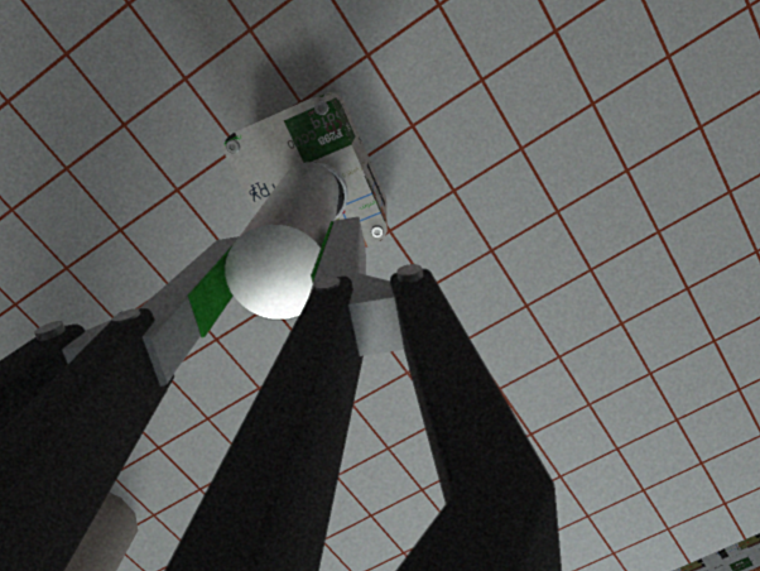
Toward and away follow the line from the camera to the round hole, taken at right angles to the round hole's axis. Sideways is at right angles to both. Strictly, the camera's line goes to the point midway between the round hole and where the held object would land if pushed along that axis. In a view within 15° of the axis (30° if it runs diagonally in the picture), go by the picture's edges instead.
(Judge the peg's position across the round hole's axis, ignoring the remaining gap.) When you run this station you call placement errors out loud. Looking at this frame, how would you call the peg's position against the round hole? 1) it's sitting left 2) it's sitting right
1
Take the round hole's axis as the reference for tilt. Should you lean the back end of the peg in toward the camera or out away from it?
away
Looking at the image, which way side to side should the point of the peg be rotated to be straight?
Right
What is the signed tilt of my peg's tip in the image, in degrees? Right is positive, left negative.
-3°
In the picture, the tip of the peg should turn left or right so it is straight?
right
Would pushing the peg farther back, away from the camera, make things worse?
No
